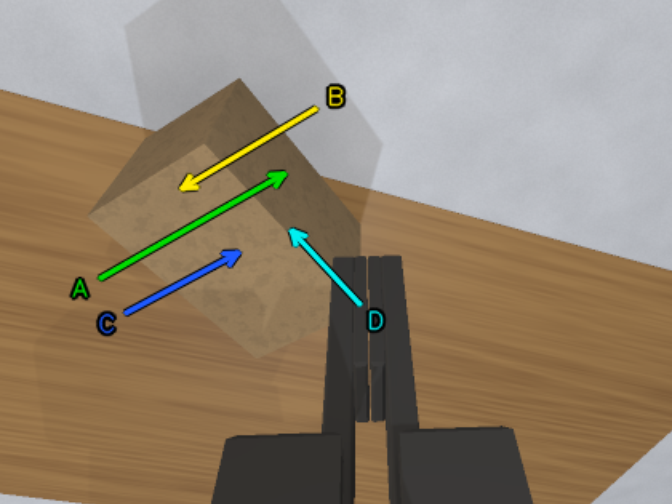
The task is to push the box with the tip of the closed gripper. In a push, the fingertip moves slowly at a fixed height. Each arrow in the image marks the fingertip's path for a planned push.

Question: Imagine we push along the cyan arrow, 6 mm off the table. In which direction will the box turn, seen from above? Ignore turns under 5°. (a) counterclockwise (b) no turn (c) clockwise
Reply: b
